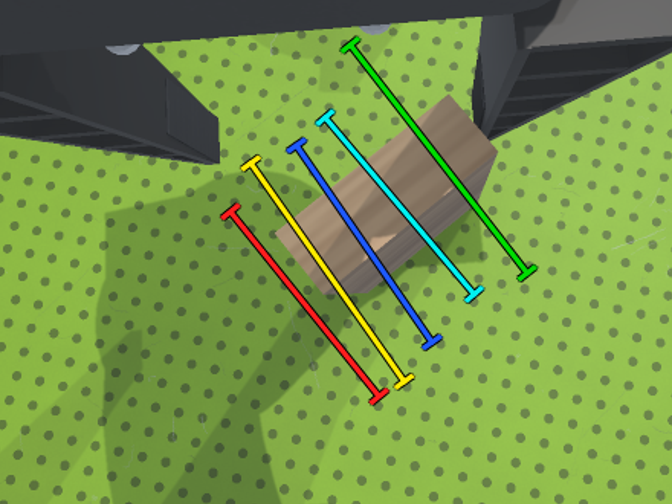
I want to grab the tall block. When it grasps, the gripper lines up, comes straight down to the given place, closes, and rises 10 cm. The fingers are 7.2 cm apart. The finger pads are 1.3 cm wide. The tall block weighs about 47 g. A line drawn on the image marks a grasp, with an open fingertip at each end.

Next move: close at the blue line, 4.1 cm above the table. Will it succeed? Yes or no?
Yes
